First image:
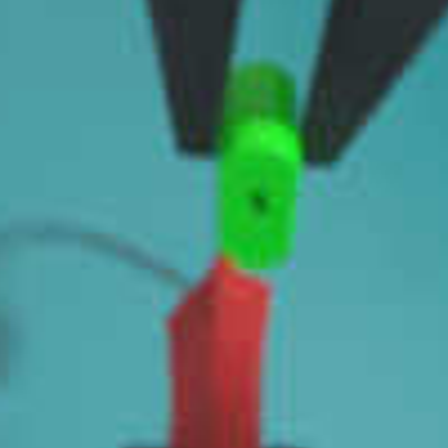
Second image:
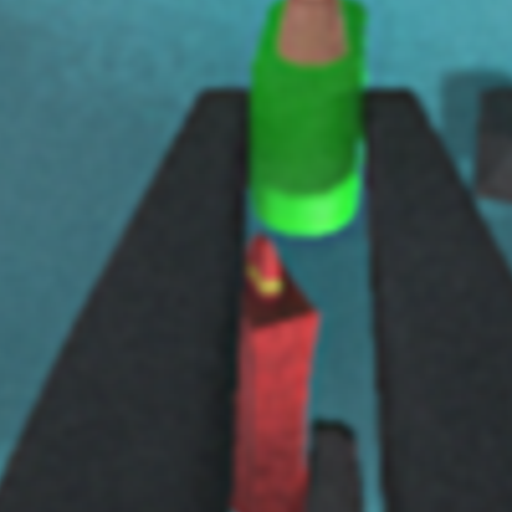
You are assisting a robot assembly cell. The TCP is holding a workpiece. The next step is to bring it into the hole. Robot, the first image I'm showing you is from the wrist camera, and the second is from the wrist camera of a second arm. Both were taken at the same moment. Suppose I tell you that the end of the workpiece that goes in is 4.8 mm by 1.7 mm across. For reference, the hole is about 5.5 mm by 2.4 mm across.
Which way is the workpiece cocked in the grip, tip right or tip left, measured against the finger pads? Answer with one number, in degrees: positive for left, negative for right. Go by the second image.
-1

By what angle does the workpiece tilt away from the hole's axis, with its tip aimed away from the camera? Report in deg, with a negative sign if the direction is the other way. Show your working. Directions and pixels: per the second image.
Tip at (263, 238)
30 mm back along its center line: (263, 428)
If it were straight, that would be at (264, 428)
The difference has a component of 0.2 px away from the camera
At about 5.85 px/mm, that's 0.2 / 5.85 = 0.0 mm
Its tail end leans asin(0.0 / 30) = 0° that way
Answer: 0

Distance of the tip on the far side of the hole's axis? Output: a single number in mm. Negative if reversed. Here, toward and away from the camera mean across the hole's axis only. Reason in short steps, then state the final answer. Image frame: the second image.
The second image: tip at (263, 238), hole at (310, 178)
The first image: tip at (218, 257), hole at (258, 204)
Let g be the gap along the axis, d the offset away from the second image's camera, and s the offset to the right in the second image
s ≈ -5.3 mm
In the second image it looks 6.9 mm out along the axis: 0.83 g - 0.55 d - 0.01 s = 6.9
In the first image it looks 6.8 mm out along the axis: 0.73 g + 0.67 d + 0.11 s = 6.8
Solving: g = 9.0 mm, d = 1.2 mm
Answer: 1.2
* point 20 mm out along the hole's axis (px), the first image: (259, 322)
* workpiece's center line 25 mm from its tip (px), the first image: (213, 418)
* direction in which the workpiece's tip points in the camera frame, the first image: [0.02, -0.87, 0.48]
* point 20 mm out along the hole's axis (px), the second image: (308, 319)
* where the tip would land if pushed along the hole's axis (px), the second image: (262, 172)
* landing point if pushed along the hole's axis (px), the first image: (219, 206)

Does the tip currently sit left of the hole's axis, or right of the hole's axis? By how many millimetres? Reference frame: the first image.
left, 5.4 mm

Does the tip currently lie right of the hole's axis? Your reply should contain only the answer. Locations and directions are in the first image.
no
